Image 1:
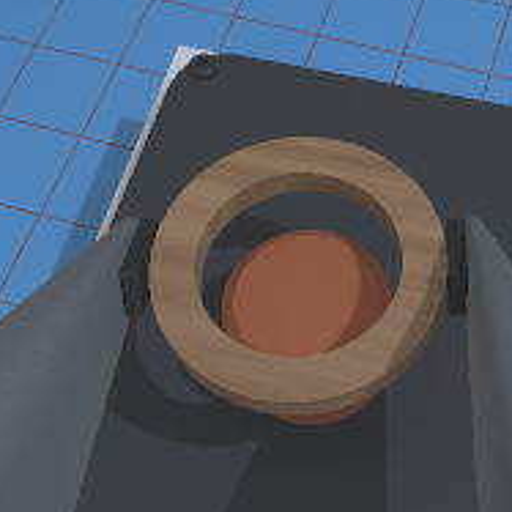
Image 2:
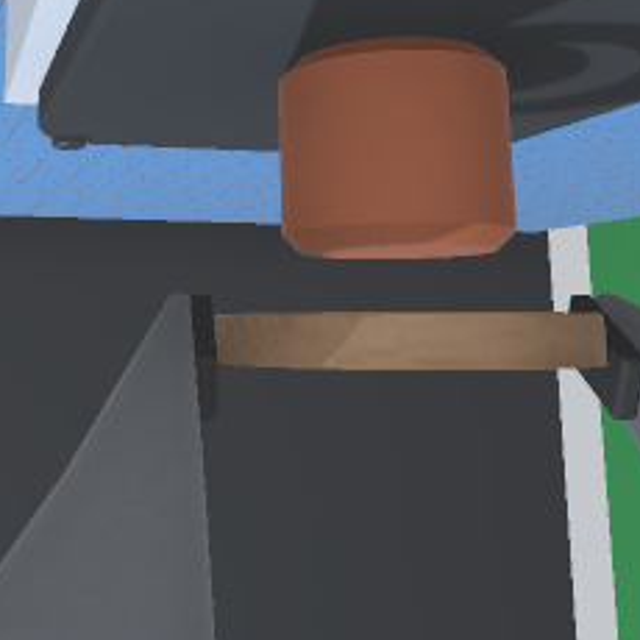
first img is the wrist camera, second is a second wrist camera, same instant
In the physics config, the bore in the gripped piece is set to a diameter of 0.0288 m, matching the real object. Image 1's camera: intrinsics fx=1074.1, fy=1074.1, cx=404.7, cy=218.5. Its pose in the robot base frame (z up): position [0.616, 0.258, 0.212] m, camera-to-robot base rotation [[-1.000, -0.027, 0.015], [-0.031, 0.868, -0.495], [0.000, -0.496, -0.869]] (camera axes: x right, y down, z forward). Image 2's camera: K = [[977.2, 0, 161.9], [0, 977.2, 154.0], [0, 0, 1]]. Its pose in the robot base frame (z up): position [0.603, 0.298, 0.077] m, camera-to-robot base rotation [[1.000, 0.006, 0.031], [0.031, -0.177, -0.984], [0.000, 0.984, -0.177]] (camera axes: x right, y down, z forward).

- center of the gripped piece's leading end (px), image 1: [301, 277]
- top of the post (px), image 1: [305, 298]
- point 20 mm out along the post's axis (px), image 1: [293, 232]
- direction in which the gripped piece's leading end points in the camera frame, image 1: [0.00, 0.50, 0.87]
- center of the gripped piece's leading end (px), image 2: [399, 315]
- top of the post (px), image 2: [396, 252]
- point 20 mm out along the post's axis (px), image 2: [404, 437]
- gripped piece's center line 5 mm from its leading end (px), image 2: [401, 361]
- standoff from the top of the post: 7 mm
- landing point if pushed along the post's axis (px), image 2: [396, 252]
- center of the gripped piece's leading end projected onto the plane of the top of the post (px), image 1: [305, 298]
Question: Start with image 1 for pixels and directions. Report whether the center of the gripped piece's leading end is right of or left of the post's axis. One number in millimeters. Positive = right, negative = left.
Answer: 0
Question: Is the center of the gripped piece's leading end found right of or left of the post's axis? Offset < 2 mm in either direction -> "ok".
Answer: ok
